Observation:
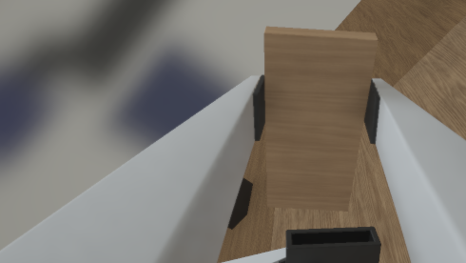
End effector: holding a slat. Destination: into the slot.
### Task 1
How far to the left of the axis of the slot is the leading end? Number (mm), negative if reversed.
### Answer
13.1

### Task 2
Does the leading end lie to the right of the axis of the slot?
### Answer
no

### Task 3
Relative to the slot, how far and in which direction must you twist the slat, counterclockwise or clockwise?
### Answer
Twist it 6.1° counterclockwise.

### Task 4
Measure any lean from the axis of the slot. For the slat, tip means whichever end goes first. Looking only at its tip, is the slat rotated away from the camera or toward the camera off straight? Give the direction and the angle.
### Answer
Away from the camera, 14.2°

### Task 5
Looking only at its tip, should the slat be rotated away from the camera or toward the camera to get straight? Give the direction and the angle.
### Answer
Toward the camera, 14.2°

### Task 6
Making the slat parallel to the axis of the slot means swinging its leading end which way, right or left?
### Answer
right

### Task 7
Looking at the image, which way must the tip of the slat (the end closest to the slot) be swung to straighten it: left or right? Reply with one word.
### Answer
right
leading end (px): (307, 204)
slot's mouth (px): (332, 236)
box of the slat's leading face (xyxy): [267, 197, 347, 211]
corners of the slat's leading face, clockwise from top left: (268, 197), (347, 201), (347, 211), (267, 207)
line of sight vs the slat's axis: 40.5°
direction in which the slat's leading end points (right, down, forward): [-0.05, 0.80, 0.59]
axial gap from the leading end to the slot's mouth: 18.5 mm
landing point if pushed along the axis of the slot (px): (306, 235)
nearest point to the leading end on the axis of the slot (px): (334, 206)
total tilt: 14.4°
